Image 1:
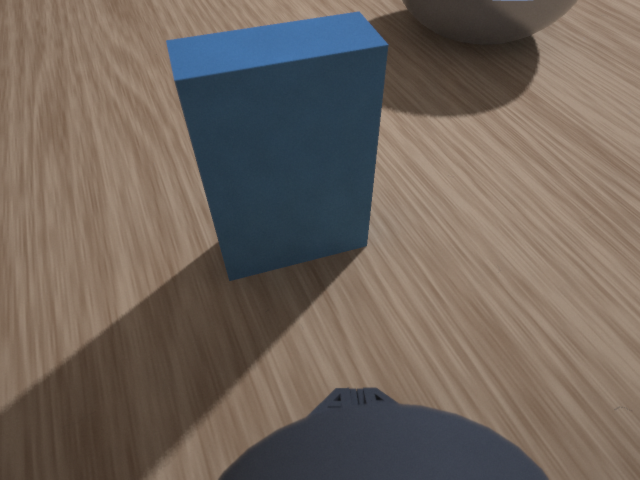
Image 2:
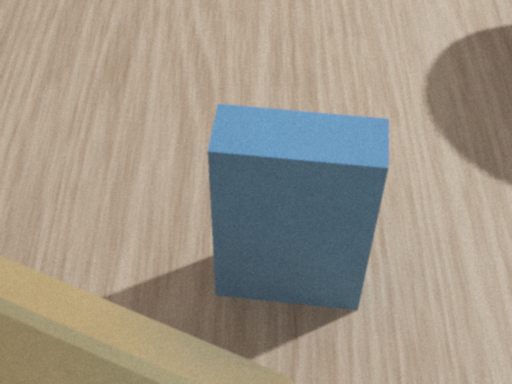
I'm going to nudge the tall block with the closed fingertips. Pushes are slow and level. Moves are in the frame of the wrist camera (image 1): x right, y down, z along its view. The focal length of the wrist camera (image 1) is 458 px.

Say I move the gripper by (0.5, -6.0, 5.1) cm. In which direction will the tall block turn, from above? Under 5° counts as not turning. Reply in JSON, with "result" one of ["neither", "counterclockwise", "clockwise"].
{"result": "counterclockwise"}

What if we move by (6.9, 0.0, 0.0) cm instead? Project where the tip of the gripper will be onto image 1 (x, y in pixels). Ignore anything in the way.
(578, 404)
